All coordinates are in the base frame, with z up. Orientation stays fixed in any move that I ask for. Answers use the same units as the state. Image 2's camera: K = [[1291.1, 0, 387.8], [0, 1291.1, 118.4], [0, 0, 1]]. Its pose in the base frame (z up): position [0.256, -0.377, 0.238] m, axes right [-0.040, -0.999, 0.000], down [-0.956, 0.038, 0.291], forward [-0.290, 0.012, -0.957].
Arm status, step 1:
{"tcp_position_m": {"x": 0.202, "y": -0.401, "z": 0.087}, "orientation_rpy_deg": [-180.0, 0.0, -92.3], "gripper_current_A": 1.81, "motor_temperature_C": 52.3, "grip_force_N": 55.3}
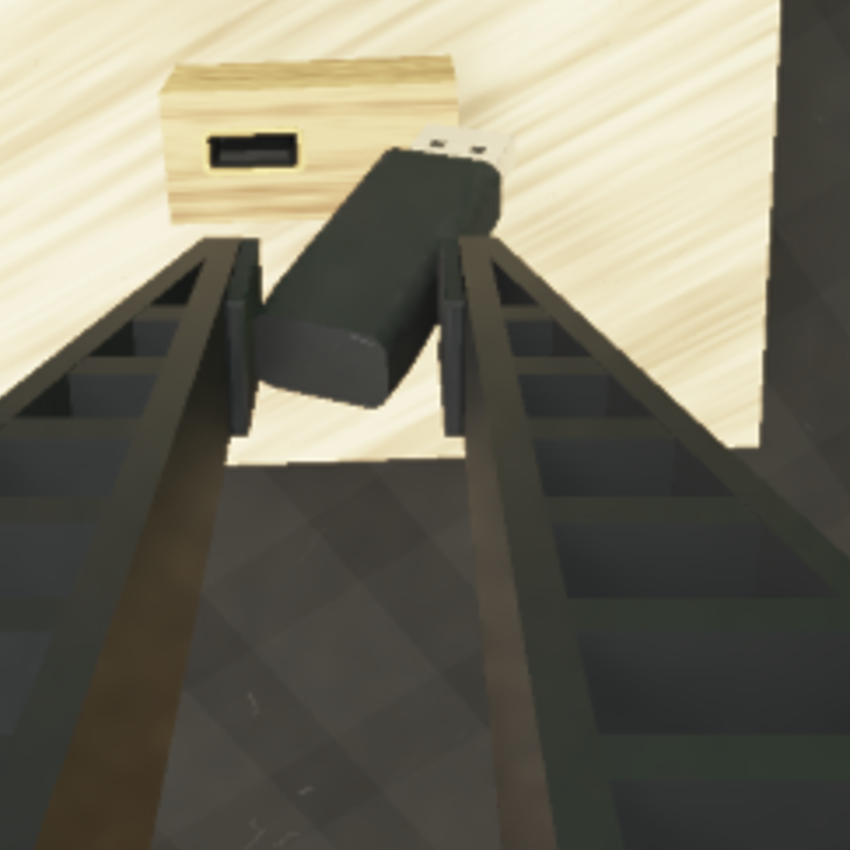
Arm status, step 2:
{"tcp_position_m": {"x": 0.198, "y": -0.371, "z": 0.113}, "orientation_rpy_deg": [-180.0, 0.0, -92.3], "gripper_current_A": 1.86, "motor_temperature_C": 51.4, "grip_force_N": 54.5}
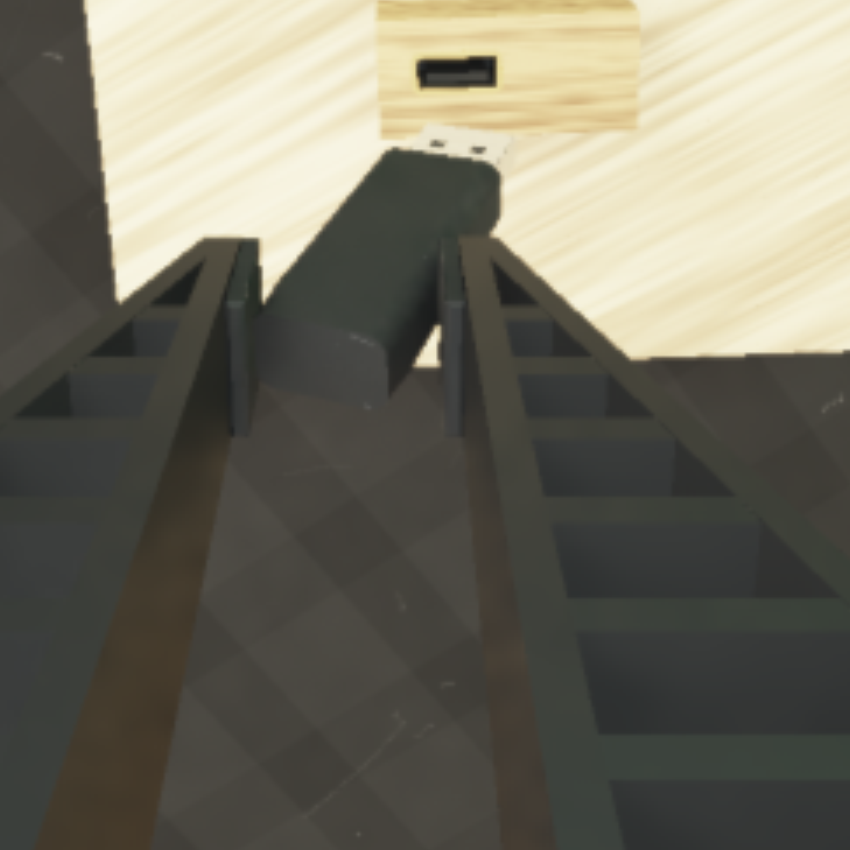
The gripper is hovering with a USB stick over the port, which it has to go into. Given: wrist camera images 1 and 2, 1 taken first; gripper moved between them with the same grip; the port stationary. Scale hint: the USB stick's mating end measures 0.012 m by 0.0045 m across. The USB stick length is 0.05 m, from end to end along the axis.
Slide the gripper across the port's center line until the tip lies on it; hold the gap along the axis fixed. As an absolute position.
{"x": 0.198, "y": -0.371, "z": 0.113}
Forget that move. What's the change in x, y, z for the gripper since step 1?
{"x": -0.004, "y": 0.030, "z": 0.026}
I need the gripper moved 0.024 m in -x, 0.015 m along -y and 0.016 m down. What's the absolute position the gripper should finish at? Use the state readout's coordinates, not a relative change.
{"x": 0.174, "y": -0.386, "z": 0.097}
